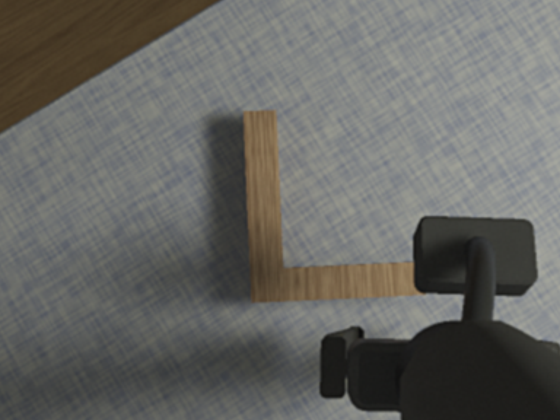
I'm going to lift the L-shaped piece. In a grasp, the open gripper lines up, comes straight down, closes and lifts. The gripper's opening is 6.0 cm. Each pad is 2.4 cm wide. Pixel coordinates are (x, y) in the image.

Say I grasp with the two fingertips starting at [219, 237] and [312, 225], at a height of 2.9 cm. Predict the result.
The fingers miss it, and close on air.
